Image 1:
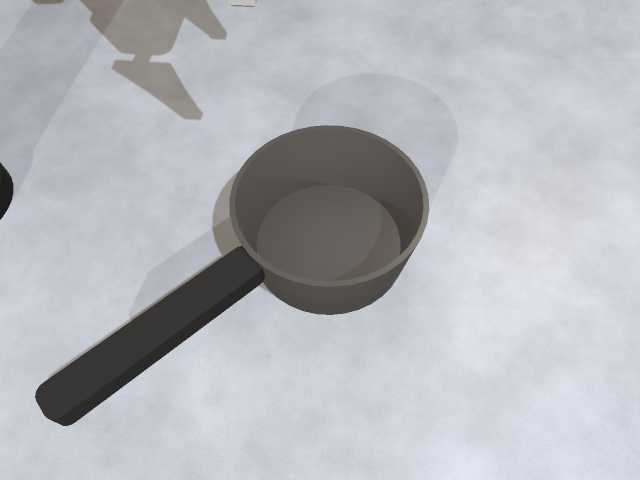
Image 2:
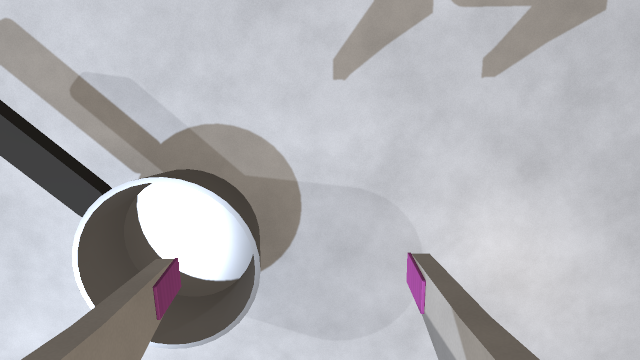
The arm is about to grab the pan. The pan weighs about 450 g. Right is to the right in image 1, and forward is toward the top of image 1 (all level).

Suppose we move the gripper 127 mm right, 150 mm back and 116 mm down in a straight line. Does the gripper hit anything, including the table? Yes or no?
No
